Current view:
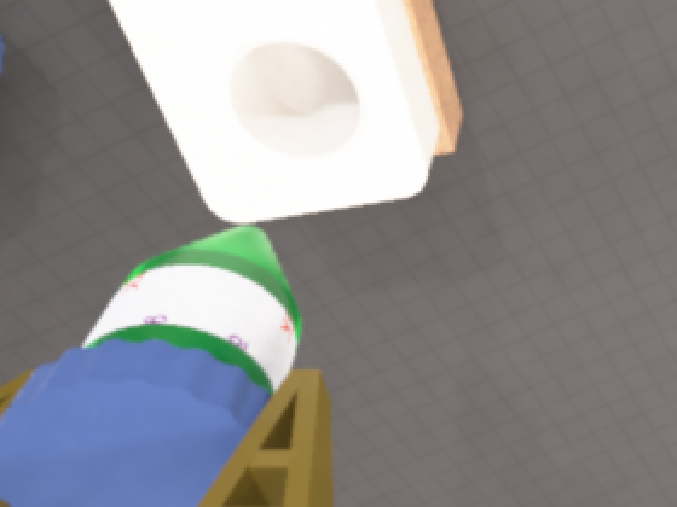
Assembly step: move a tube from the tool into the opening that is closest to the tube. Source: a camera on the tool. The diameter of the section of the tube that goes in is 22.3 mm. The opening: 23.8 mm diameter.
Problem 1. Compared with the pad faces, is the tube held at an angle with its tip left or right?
left
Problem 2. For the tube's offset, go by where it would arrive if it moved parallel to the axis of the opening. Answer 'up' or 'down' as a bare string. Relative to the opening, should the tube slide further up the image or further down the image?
up
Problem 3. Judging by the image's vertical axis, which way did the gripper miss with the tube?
Down
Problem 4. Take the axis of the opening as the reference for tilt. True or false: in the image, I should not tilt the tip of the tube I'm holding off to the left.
True
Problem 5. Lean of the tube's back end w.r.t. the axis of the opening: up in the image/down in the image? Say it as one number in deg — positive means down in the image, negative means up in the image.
1
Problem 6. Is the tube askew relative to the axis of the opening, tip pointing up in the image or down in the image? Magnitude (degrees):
up, 1°
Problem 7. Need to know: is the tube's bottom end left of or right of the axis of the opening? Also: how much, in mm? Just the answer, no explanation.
right, 2.1 mm
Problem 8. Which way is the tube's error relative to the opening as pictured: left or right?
Right
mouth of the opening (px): x=293, y=105
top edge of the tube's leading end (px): x=244, y=225
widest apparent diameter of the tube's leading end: 40 px
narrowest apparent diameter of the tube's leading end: 30 px
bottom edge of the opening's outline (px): x=308, y=161
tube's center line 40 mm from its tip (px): x=164, y=420
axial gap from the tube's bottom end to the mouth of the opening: 41.6 mm
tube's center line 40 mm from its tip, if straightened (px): x=146, y=415
